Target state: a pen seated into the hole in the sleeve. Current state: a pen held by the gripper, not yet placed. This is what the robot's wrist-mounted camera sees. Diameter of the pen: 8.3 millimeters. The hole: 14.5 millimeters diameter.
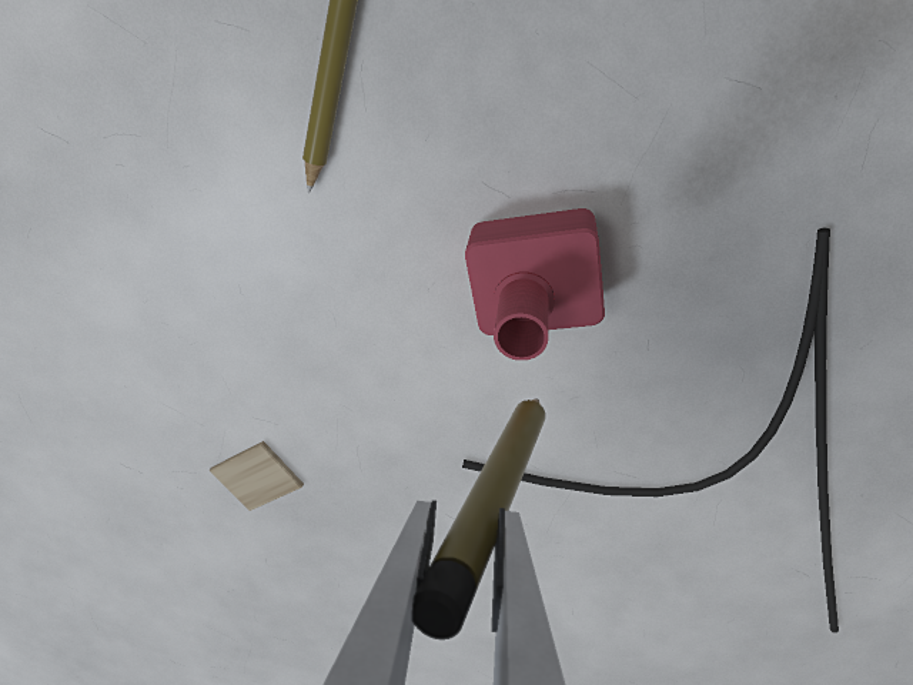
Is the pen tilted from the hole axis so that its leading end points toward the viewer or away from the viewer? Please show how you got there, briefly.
Leading end at (537, 399)
50 mm back along its center line: (499, 479)
If it were straight, that would be at (533, 536)
The difference has a component of 45.6 px toward the viewer
At about 3.45 px/mm, that's 45.6 / 3.45 = 13.2 mm
Its rear end leans asin(13.2 / 50) = 15° that way, so its leading end points away from the viewer
Final answer: away

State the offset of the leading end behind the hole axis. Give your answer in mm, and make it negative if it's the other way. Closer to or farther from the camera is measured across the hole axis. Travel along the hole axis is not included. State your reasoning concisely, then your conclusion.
Leading end at (537, 399), hole at (520, 337)
Gap along the axis ≈ 26.6 mm
Pushed straight in, it lands at (538, 349)
Its miss has a component of 11.3 px away from the viewer
Scale that way ≈ 2.74 px/mm
Offset = 11.3 / 2.74 = 4.1 mm
Final answer: 4.1

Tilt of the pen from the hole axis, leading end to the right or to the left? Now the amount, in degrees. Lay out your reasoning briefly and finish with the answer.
Leading end at (537, 399)
50 mm back along its center line: (499, 479)
If it were straight, that would be at (533, 536)
The difference has a component of 36.3 px to the left
At about 4.77 px/mm, that's 36.3 / 4.77 = 7.6 mm
Its rear end leans asin(7.6 / 50) = 9° that way, so its leading end points to the right
Final answer: right, 9°

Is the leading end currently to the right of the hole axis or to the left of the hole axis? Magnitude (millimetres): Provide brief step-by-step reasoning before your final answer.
Leading end at (537, 399), hole at (520, 337)
Gap along the axis ≈ 26.6 mm
Pushed straight in, it lands at (538, 349)
Its miss has a component of 18.3 px to the right
Scale that way ≈ 3.21 px/mm
Offset = 18.3 / 3.21 = 5.7 mm
Final answer: right, 5.7 mm

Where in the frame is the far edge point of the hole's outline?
(520, 357)

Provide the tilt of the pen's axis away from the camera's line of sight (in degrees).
22°

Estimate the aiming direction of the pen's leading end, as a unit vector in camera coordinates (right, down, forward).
[0.27, -0.25, 0.93]
